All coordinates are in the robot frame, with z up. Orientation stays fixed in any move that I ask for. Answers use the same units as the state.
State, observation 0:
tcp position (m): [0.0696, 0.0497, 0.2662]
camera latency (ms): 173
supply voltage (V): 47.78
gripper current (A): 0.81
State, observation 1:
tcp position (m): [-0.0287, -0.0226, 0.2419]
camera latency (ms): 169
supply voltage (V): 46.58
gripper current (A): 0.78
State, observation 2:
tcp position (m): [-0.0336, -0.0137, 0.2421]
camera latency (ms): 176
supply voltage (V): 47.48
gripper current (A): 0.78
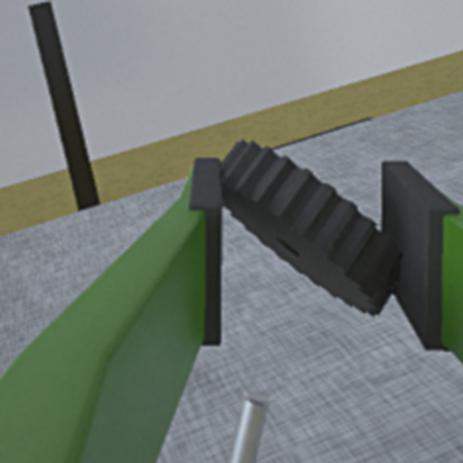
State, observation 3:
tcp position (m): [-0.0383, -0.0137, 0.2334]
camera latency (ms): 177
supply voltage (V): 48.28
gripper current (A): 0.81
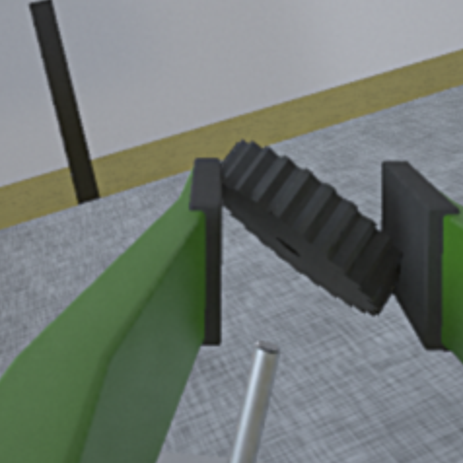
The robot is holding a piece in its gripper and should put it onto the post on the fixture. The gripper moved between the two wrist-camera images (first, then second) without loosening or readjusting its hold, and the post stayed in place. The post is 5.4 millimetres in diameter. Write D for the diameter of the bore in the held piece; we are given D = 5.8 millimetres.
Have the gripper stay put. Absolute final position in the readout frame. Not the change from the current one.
[-0.0383, -0.0137, 0.2334]
